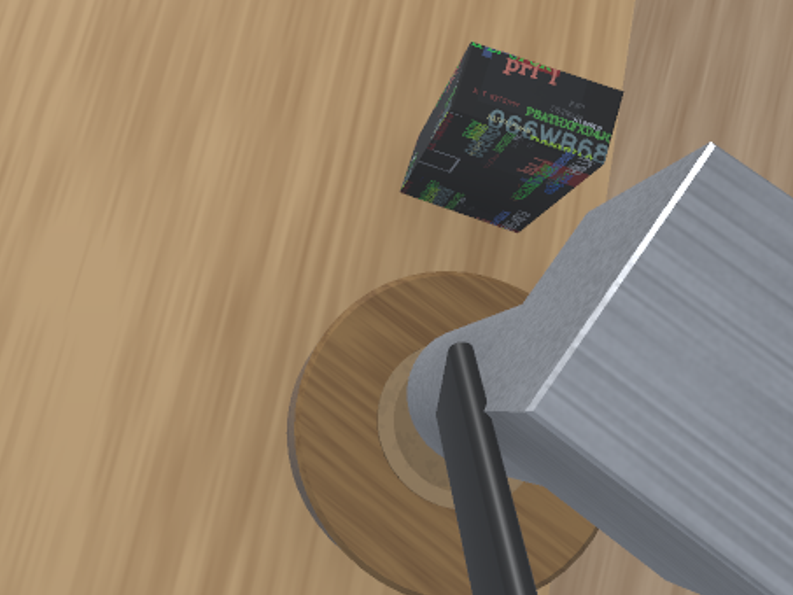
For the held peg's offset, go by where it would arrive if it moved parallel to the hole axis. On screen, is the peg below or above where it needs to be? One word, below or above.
above
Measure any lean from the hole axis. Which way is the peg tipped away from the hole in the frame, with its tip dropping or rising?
rising
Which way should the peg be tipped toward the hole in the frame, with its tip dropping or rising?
dropping
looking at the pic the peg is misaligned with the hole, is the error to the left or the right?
to the right
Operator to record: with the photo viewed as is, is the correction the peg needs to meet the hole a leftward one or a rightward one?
Leftward
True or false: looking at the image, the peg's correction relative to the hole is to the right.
False
